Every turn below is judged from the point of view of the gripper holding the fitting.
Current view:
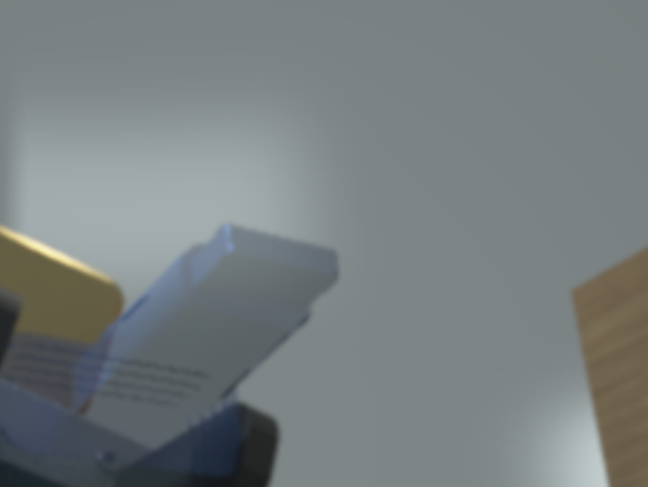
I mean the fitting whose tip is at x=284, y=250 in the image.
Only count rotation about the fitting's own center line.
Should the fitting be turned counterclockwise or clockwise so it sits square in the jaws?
counterclockwise

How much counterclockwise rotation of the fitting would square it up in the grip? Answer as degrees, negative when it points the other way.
17
